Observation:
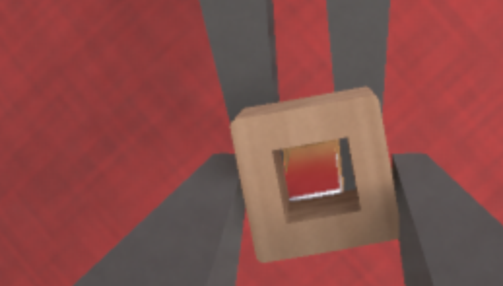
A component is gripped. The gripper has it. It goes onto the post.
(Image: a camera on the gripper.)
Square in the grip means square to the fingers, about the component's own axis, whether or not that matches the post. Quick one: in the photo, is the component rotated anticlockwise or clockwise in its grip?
It's rotated anticlockwise in its grip.
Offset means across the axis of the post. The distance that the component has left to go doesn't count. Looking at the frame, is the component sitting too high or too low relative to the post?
Too high
